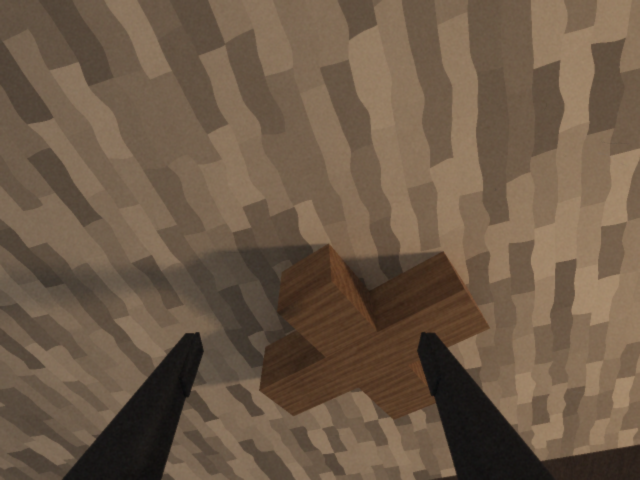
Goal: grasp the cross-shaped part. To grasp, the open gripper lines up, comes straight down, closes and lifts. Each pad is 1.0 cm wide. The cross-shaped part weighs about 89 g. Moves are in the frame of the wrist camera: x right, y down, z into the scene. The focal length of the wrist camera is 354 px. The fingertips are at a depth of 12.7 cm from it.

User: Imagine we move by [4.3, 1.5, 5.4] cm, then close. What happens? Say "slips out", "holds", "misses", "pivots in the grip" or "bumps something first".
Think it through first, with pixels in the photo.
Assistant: Open fingertips: [321, 340] and [472, 340]
Their height above the table: 1.4 cm
Way in: a finger hits the cross-shaped part at [319, 368].
Answer: bumps something first

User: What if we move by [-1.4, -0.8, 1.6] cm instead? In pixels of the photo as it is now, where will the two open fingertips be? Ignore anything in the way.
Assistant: [180, 309] and [373, 309]

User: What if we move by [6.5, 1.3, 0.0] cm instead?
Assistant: [385, 377] and [599, 376]
